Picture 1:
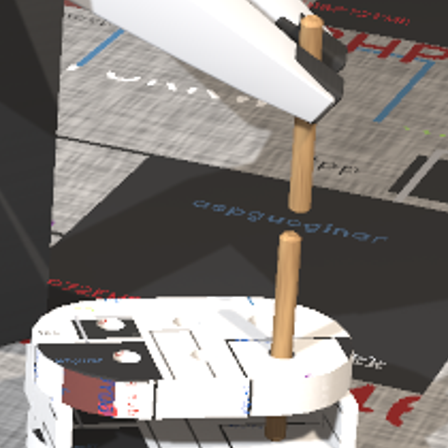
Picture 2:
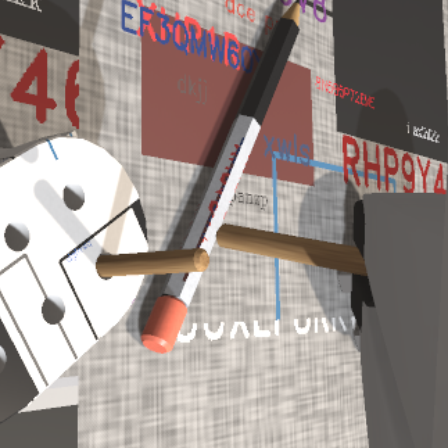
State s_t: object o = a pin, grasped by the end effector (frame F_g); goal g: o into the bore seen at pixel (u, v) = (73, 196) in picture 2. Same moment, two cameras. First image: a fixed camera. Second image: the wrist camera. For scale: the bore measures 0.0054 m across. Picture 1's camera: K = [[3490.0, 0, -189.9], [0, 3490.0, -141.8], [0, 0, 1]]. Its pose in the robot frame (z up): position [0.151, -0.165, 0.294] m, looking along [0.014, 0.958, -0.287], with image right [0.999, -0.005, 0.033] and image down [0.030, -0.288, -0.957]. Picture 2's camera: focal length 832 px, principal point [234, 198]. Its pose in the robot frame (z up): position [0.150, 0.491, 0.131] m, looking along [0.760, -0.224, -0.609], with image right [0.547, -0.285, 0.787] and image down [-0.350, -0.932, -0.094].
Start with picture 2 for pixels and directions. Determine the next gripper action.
Swing the pin's tail end 13° toward the top of the picture, pivoting on its tip. Move the pin 10 mm toward the top of the picture and 7 mm to the near side. Then slide it straight in.
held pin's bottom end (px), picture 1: [299, 209]
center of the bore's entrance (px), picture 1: [262, 320]
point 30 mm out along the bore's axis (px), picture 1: [272, 178]
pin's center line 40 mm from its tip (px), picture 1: [311, 31]
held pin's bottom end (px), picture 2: [220, 234]
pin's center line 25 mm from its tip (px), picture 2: [348, 258]
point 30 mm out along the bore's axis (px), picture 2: [195, 178]
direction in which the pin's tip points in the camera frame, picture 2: [-0.80, -0.12, 0.58]
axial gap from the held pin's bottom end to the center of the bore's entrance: 28 mm
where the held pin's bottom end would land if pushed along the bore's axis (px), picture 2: [106, 244]
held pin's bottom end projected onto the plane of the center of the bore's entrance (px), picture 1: [288, 345]
